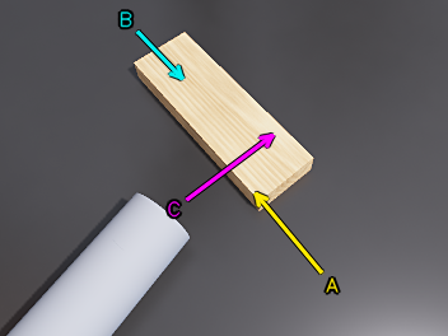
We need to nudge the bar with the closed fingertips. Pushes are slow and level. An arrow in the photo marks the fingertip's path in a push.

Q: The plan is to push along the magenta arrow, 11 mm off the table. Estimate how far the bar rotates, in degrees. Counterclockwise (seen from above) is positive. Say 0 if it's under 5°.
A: 33
